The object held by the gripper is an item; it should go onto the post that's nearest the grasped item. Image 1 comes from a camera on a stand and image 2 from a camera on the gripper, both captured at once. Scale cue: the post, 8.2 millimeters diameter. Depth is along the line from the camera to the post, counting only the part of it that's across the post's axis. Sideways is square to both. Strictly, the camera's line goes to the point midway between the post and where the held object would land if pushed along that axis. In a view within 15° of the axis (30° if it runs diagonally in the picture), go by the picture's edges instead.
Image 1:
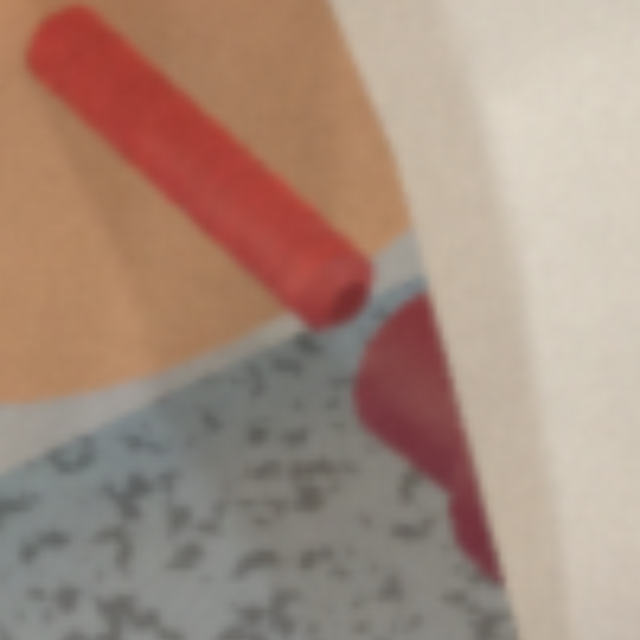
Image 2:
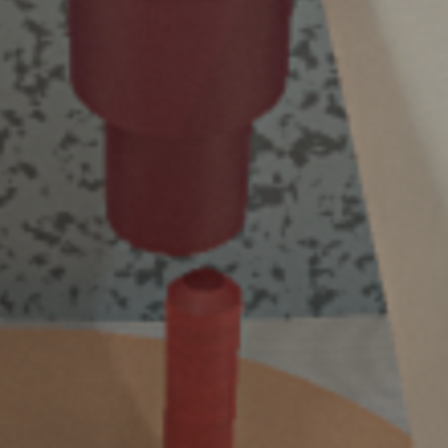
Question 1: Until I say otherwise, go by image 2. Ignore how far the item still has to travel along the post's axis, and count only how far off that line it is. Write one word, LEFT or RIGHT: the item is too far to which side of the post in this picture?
LEFT

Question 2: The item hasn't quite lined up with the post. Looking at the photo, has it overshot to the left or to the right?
It has overshot to the left.

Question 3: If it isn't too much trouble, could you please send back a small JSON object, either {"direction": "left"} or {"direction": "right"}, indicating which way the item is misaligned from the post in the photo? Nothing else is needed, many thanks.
{"direction": "left"}

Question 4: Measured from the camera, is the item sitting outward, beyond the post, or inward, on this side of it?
Outward

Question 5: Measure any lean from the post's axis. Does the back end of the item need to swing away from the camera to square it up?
Yes

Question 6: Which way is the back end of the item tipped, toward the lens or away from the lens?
Toward the lens

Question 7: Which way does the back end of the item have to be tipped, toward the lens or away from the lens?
Away from the lens
